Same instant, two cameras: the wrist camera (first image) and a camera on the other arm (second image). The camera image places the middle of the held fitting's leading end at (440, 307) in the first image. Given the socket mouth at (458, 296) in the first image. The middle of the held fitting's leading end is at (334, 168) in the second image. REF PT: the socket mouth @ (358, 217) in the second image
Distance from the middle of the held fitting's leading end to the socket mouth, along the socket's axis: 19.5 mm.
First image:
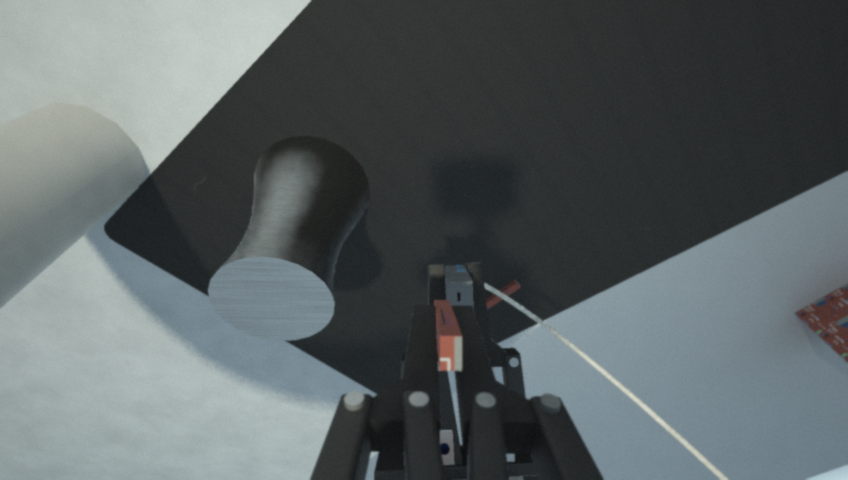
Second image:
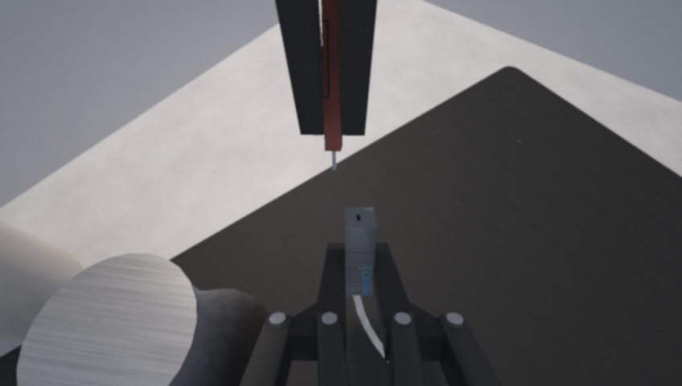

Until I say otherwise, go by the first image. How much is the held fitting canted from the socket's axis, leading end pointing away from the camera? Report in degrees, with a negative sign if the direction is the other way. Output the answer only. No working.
6.8

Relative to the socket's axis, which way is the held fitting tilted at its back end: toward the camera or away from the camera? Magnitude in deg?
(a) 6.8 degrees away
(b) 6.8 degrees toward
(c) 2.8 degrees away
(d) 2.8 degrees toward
b

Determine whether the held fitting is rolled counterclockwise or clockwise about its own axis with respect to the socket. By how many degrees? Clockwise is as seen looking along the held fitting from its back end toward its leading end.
Can't tell exactly from this view: somewhere between 25.0 degrees clockwise and 5.0 degrees counterclockwise. A closer look or another angle would help.

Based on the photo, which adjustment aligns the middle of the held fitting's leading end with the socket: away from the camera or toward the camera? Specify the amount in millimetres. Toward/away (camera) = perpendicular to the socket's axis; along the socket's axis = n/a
away, 3.6 mm

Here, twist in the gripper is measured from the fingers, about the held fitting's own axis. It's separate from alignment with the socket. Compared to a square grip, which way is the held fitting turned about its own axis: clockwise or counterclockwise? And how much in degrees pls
Unclear from this view: probably between 26.0 degrees clockwise and 4.0 degrees counterclockwise. I'd look again from closer, or from another side.

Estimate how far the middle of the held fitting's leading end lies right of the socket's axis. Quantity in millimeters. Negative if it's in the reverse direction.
-8.4

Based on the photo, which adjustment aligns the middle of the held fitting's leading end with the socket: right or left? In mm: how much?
right, 8.4 mm
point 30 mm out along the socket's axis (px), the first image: (466, 320)
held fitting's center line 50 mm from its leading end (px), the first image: (449, 344)
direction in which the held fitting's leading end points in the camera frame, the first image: [0.00, -0.02, 1.00]
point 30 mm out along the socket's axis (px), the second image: (360, 142)
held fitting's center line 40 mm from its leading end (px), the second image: (332, 42)
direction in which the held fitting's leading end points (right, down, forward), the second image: [0.00, 0.92, 0.39]
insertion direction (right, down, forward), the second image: [0.00, 0.87, 0.50]
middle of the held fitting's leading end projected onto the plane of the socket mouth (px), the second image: (334, 214)
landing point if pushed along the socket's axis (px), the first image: (438, 293)
